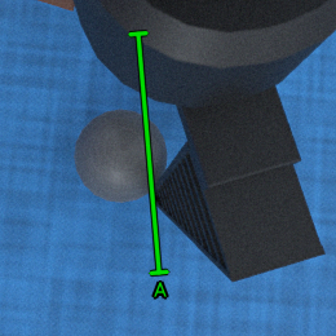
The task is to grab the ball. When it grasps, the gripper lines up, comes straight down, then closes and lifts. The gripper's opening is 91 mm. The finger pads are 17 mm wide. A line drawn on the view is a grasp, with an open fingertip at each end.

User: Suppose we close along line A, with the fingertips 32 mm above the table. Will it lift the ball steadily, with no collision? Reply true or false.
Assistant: false
